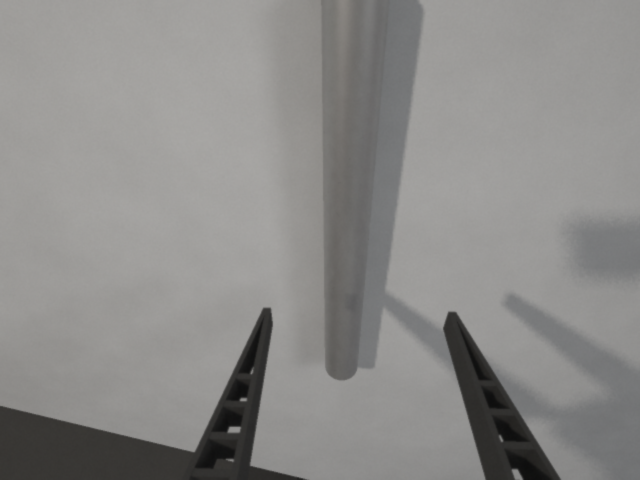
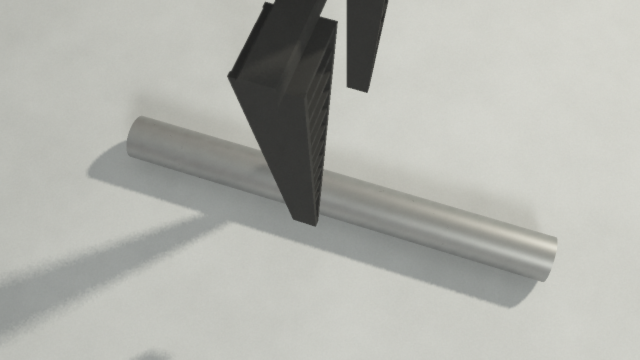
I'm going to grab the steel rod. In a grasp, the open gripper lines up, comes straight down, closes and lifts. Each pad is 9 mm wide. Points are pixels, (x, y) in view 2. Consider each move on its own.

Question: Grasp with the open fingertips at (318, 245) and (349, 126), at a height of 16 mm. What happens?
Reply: It slips out of the fingers as they lift.

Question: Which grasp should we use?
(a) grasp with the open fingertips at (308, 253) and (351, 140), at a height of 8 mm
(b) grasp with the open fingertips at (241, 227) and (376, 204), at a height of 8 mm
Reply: (a)

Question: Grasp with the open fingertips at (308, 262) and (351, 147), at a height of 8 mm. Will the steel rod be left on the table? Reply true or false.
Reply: false

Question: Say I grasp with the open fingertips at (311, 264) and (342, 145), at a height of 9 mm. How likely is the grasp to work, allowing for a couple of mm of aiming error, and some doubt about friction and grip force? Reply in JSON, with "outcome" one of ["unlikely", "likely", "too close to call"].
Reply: {"outcome": "likely"}

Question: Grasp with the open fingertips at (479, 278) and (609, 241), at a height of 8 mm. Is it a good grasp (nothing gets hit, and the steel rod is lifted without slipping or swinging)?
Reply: No

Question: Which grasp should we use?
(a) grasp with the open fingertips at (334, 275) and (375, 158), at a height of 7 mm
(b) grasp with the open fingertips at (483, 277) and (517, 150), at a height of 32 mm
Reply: (a)
